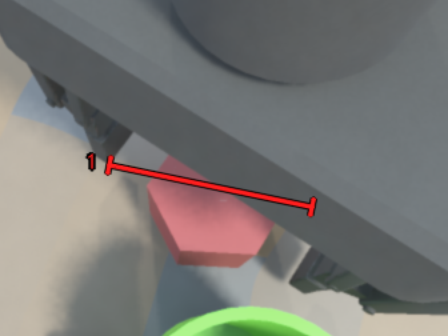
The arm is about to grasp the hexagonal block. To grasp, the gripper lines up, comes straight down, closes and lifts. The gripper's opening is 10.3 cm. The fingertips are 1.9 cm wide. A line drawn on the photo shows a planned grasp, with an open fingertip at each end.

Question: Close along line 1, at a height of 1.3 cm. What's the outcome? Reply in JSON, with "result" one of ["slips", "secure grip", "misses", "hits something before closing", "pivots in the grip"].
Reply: {"result": "secure grip"}
